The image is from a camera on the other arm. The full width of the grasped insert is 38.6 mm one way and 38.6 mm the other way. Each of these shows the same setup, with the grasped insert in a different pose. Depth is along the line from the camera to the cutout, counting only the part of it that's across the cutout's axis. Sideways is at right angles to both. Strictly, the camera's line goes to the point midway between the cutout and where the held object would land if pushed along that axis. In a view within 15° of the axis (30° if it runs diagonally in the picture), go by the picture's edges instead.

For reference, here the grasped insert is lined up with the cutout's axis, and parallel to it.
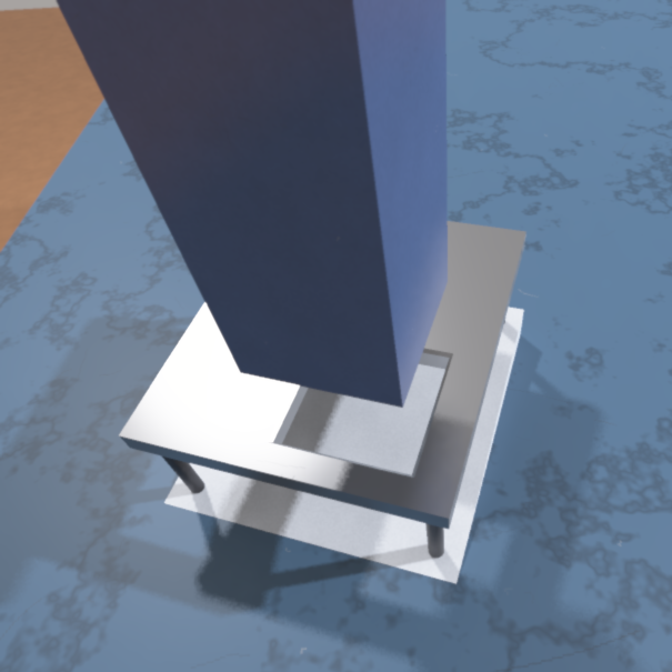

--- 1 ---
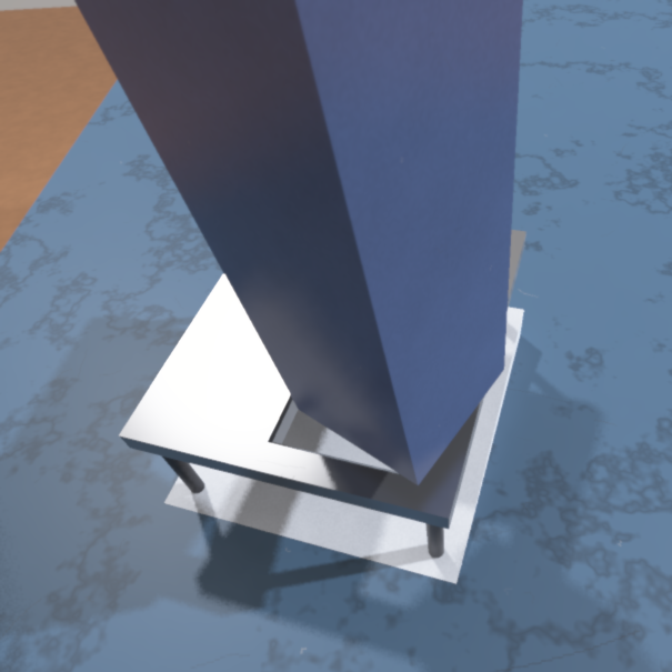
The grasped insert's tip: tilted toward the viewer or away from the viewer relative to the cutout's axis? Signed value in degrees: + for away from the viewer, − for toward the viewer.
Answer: 3
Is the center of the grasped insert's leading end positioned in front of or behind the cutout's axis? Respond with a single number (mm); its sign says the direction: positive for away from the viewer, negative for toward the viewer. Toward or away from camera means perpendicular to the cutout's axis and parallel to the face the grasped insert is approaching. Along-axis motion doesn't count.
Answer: -6.3
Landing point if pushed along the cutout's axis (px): [403, 408]

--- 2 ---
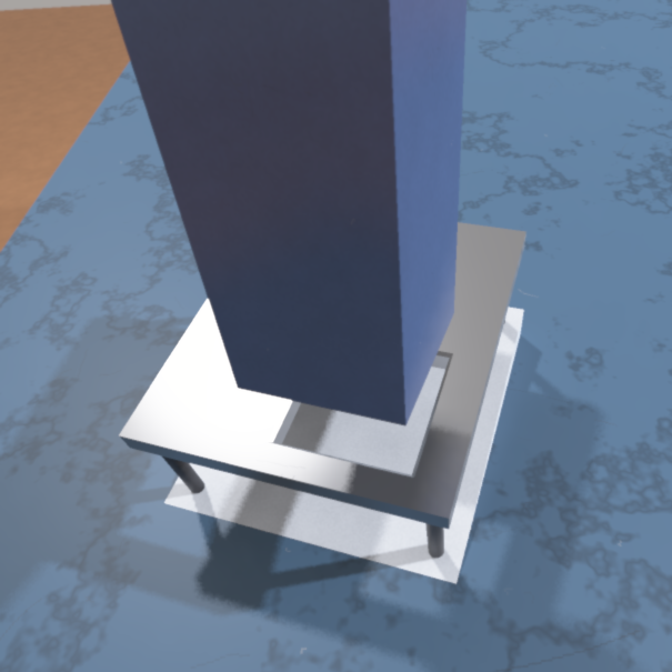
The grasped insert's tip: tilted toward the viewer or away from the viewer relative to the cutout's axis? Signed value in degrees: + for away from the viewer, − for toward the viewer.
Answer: -9
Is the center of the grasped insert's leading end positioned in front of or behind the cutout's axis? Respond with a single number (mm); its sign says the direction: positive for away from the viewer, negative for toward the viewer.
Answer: -6.6
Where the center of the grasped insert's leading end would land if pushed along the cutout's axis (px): [366, 415]

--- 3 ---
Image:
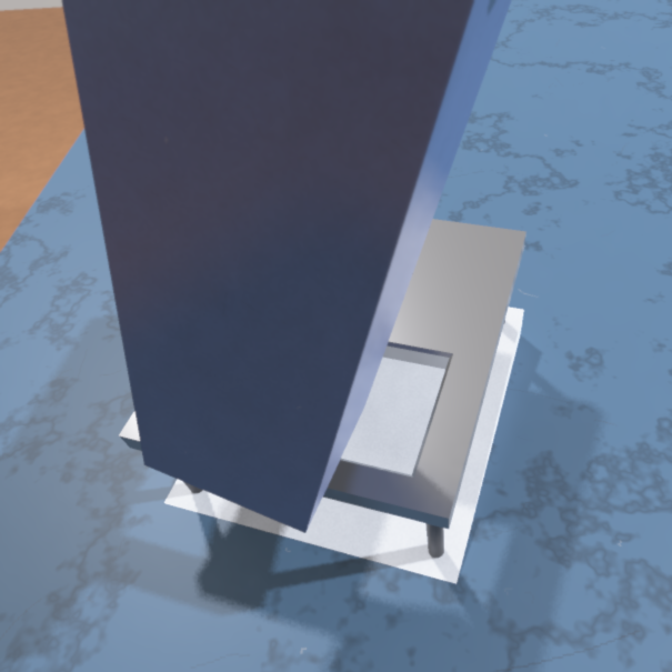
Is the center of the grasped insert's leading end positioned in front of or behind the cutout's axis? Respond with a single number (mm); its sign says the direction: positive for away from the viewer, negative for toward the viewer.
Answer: -10.9
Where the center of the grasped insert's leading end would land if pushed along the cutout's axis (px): [278, 461]

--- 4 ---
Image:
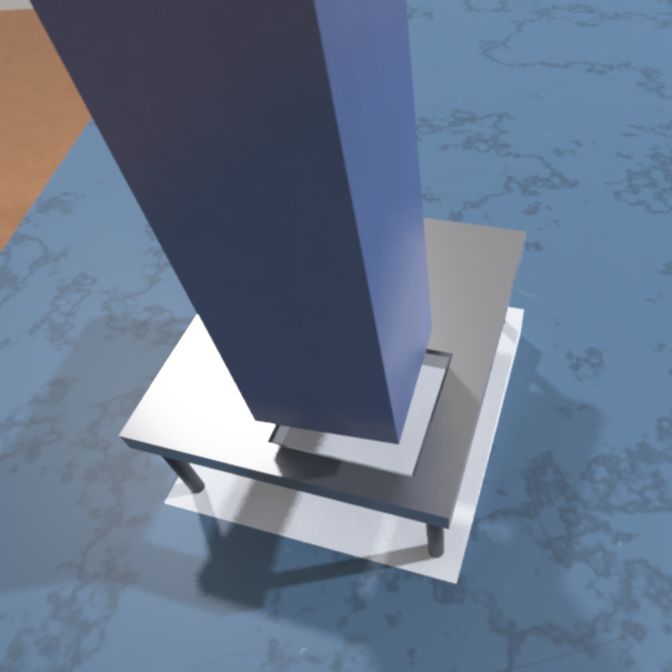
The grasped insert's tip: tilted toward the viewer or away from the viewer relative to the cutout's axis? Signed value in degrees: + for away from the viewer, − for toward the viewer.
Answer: -2
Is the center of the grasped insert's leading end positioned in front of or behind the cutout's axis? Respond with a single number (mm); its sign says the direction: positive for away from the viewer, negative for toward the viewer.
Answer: 2.9
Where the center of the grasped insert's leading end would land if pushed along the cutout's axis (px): [351, 390]

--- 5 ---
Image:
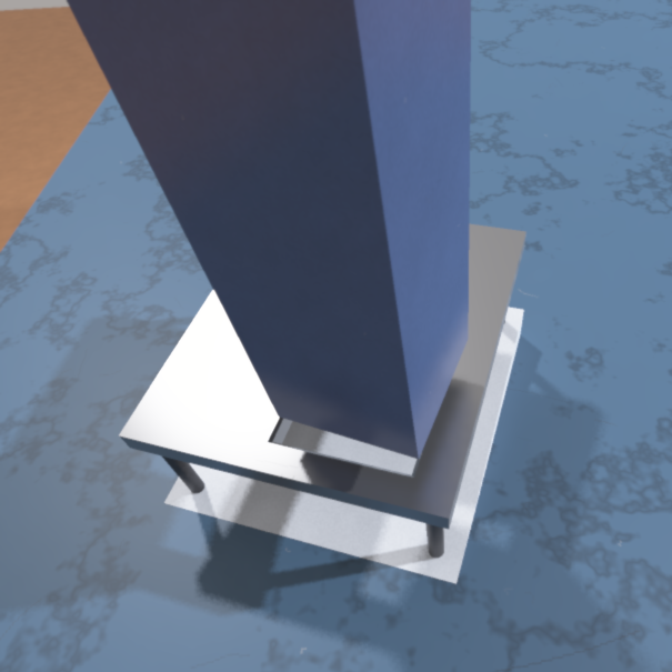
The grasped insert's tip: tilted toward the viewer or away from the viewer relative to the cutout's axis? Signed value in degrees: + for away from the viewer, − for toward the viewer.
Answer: 1
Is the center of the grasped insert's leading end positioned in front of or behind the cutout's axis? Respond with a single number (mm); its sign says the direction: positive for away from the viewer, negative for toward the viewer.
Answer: -1.4
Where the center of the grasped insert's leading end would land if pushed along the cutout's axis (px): [379, 397]

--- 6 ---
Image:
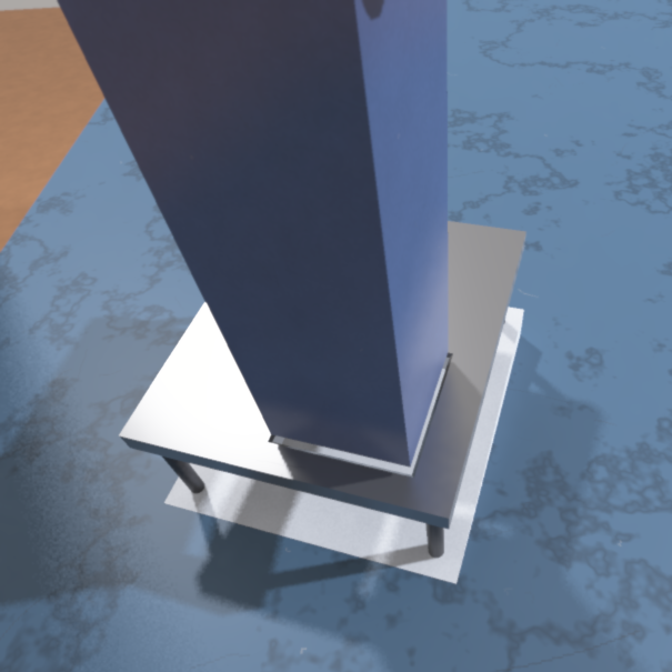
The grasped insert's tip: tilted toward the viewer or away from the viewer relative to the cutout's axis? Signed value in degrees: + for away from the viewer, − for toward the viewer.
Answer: 0
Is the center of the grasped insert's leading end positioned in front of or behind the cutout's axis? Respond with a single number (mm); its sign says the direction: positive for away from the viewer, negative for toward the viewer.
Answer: -0.1
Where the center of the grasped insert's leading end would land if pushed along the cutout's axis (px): [363, 396]

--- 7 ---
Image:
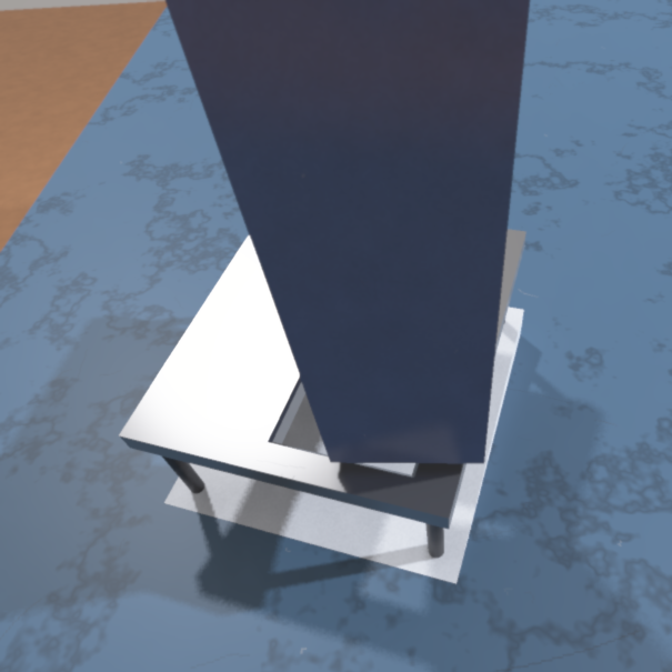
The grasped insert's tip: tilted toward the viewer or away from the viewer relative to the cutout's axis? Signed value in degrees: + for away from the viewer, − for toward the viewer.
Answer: 0
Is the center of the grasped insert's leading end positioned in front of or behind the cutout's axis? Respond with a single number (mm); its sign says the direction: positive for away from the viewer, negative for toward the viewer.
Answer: -5.7
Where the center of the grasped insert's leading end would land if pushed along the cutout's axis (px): [409, 405]
